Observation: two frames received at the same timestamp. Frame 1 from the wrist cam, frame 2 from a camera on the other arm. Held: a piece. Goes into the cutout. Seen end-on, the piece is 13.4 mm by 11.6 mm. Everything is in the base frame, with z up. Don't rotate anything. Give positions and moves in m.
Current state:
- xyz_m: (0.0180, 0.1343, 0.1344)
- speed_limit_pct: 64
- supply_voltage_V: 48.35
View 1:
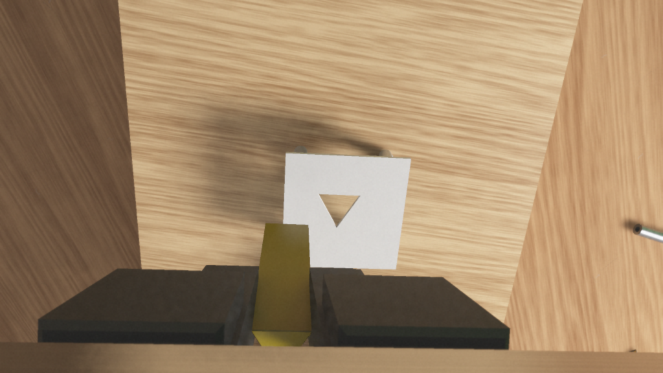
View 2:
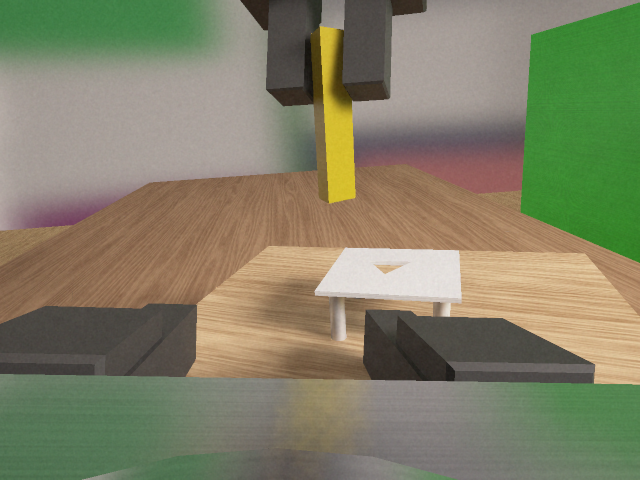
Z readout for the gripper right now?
0.1344
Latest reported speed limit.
64%
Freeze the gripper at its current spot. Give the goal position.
(0.0180, 0.1343, 0.1344)
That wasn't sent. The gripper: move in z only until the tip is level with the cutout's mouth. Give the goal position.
(0.0180, 0.1343, 0.1111)
